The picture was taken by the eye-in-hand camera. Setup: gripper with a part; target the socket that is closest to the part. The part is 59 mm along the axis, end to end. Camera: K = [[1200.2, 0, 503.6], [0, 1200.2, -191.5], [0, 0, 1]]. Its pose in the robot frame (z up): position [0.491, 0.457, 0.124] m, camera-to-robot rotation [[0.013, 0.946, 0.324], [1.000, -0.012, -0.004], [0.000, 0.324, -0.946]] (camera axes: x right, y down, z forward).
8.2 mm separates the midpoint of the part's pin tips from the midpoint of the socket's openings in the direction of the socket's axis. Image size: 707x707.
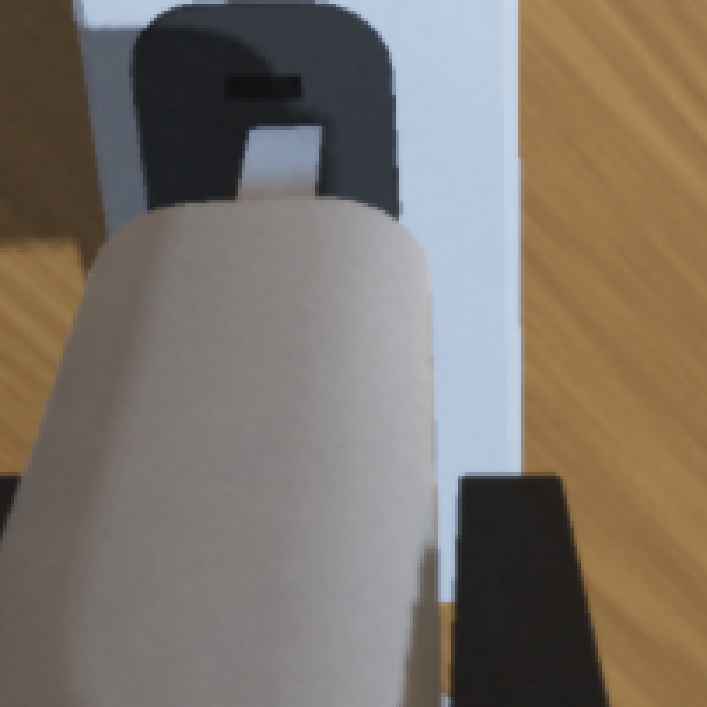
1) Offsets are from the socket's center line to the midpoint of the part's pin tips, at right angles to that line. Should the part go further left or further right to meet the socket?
left
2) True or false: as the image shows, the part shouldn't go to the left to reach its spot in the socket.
False
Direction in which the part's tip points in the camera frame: [-0.08, -0.39, 0.92]
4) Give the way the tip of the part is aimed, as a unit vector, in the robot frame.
[-0.07, -0.08, -0.99]
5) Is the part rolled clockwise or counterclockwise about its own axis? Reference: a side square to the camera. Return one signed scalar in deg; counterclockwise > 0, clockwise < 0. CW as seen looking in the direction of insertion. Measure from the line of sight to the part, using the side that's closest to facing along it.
10
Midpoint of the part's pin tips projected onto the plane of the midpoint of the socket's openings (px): [305, 136]
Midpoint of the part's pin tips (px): [291, 188]
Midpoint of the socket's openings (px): [268, 144]
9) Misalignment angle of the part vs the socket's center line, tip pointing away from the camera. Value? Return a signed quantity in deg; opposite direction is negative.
-2
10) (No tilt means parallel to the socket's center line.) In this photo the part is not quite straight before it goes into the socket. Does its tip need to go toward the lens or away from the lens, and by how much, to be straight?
Away from the lens, 2°
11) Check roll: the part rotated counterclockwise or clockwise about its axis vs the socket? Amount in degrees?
Clockwise, 1 degree
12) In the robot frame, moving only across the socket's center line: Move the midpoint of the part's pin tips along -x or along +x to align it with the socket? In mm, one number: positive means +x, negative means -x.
0.8
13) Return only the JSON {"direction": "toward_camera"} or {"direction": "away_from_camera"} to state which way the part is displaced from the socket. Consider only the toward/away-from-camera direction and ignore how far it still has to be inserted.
{"direction": "toward_camera"}
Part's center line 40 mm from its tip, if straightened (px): [179, 602]
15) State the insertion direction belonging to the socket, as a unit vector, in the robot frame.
[0.00, 0.00, -1.00]
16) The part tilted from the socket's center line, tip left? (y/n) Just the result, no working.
Yes
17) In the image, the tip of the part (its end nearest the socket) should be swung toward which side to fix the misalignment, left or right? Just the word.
right
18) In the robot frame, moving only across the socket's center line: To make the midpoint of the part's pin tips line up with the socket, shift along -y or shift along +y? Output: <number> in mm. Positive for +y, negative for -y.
-3.7
